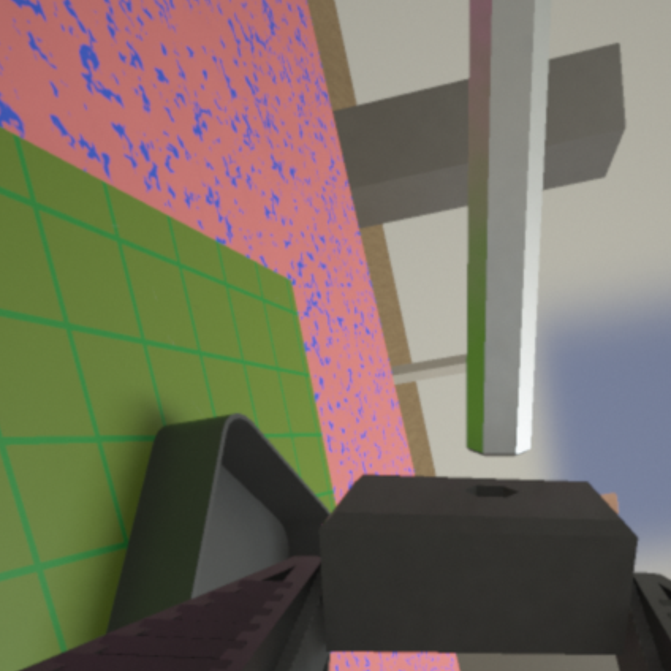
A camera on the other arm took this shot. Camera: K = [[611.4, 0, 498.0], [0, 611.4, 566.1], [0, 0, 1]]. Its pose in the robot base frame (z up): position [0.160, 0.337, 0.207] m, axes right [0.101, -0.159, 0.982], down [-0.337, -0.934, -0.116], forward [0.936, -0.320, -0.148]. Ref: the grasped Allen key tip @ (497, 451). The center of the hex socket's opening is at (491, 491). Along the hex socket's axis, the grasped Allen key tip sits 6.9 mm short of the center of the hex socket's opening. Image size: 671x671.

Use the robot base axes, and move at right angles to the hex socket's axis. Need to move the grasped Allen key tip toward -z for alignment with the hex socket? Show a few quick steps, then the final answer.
Move to the right ≈ -0.6 mm, along [0.10, -0.20, 0.97]
Move away from the viewer ≈ 11.1 mm, along [1.00, 0.02, -0.10]
z: -0.6 × 0.97 + 11.1 × -0.1 = -1.7 mm
=> Yes

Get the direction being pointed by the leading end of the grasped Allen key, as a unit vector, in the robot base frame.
[0.04, -0.98, -0.19]

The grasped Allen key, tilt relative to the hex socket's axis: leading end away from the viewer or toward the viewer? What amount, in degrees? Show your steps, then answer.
Leading end at (497, 451)
30 mm back along its center line: (507, 112)
If it were straight, that would be at (513, 116)
The difference has a component of 4.1 px toward the viewer
At about 3.95 px/mm, that's 4.1 / 3.95 = 1.0 mm
Its rear end leans asin(1.0 / 30) = 2° that way, so its leading end points away from the viewer
=> Away, 2°

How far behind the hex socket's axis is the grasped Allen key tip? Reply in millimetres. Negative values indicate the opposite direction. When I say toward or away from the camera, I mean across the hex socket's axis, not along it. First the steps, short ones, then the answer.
Leading end at (497, 451), hex socket at (491, 491)
Gap along the axis ≈ 6.9 mm
Pushed straight in, it lands at (495, 514)
Its miss has a component of 22.7 px toward the viewer
Scale that way ≈ 2.05 px/mm
Offset = 22.7 / 2.05 = 11.1 mm
=> -11.1

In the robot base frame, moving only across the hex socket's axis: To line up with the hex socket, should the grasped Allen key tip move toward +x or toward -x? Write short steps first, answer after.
Move to the right ≈ -0.6 mm, along [0.10, -0.20, 0.97]
Move away from the viewer ≈ 11.1 mm, along [1.00, 0.02, -0.10]
x: -0.6 × 0.1 + 11.1 × 1.0 = 11.0 mm
=> +x

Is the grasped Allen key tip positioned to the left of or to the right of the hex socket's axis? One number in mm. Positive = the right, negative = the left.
0.6

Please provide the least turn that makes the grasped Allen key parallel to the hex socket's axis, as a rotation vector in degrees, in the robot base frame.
[1, 0, -2]

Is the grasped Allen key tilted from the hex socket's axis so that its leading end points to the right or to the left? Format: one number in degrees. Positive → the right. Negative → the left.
1
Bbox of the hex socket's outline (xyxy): [464, 485, 517, 497]
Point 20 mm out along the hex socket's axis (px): (498, 322)
